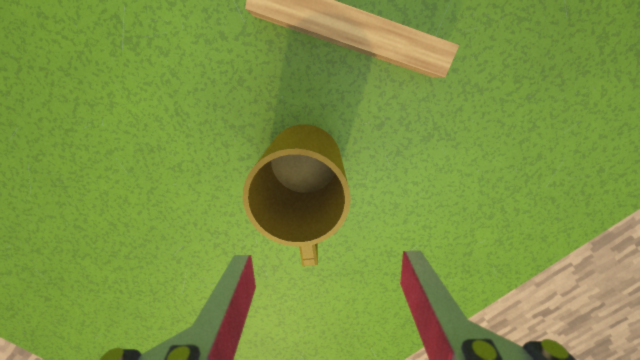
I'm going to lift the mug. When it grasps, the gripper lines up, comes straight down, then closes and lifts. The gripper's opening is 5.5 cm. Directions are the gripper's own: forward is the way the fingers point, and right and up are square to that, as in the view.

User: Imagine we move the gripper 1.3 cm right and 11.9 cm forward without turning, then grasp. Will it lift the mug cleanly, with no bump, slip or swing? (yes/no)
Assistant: yes
